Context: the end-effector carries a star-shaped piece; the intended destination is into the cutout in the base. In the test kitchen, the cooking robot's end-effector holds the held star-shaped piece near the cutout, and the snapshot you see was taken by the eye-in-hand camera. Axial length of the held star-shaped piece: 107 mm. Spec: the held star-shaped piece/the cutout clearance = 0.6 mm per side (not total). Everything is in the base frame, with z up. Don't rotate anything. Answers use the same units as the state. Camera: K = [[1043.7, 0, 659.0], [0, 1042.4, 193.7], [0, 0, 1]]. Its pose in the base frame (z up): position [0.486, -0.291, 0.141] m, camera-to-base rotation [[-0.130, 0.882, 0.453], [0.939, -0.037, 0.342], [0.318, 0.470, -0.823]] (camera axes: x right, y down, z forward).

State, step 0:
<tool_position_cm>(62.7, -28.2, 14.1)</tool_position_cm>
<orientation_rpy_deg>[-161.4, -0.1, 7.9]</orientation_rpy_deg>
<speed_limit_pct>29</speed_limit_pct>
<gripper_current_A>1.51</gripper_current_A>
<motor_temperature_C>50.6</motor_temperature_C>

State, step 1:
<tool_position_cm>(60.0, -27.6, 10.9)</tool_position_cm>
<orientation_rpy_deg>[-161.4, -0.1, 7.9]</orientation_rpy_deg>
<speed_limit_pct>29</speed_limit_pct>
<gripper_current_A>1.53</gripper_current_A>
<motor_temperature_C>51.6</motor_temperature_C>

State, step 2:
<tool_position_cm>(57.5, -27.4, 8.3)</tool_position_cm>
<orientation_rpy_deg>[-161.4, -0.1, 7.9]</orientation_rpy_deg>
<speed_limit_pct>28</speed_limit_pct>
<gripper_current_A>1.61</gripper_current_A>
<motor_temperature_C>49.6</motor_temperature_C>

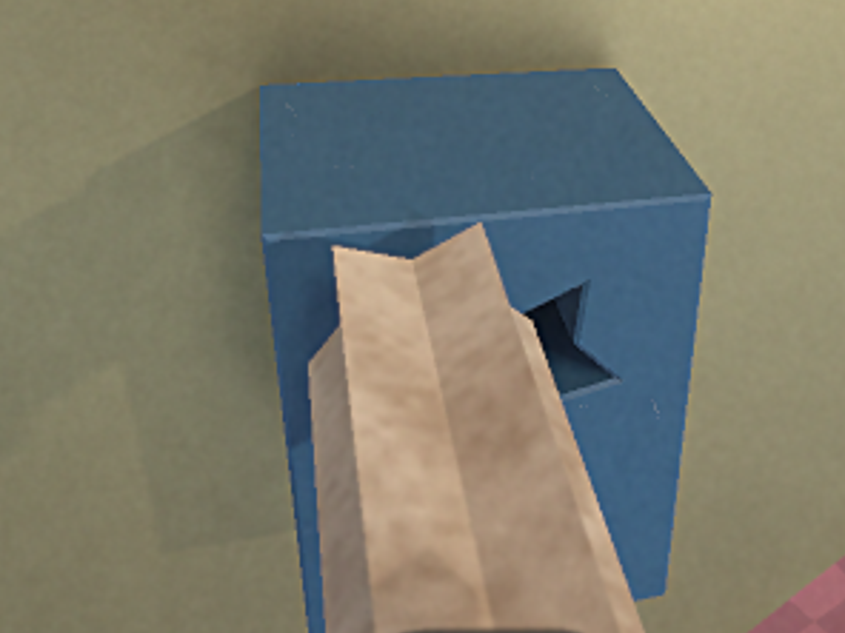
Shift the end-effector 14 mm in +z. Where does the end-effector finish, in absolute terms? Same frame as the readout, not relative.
(57.5, -27.4, 9.7)
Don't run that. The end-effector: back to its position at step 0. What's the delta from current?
(5.2, -0.8, 5.8)
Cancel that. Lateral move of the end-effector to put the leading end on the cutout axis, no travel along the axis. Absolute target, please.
(59.3, -25.7, 8.3)
